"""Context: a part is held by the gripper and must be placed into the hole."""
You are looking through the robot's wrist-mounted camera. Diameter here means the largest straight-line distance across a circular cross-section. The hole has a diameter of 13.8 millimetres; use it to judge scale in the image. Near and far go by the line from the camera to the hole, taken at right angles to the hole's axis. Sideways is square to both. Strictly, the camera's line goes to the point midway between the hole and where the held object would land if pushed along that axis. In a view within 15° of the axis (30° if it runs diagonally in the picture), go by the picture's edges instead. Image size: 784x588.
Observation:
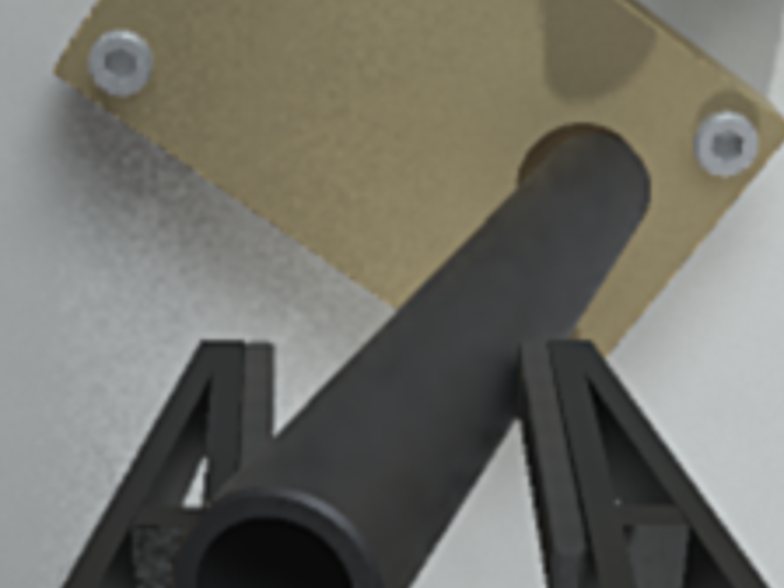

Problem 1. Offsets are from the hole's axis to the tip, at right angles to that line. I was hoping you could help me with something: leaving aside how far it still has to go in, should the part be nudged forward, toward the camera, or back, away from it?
back

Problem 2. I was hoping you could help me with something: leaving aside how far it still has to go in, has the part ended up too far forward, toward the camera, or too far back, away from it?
forward

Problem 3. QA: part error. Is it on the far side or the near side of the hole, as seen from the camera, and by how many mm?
Near side, 1.8 mm

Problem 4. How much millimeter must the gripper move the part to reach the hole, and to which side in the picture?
1.2 mm to the left

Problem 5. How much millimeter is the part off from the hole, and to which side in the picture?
1.2 mm to the right

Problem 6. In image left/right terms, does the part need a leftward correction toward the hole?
Yes

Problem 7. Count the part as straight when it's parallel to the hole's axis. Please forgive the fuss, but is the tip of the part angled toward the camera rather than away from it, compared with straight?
No

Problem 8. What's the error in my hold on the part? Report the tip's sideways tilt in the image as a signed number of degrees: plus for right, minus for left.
12°

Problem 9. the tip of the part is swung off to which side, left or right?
right
